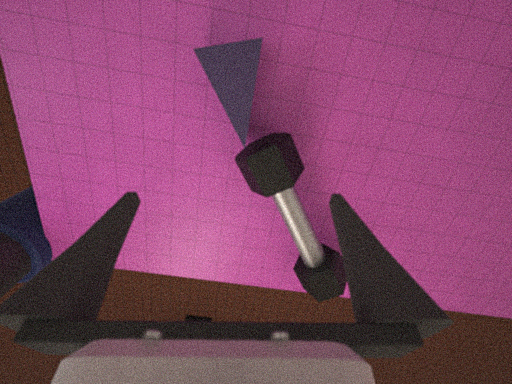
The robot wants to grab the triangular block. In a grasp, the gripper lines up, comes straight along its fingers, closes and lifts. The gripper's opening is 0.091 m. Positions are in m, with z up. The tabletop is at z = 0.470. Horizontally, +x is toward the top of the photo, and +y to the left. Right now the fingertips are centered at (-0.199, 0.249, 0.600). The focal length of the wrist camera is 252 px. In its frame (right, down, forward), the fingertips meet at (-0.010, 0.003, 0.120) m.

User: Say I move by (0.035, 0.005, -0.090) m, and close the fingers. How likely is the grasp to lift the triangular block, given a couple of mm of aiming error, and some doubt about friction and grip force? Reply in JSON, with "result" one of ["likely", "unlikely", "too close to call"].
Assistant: {"result": "too close to call"}
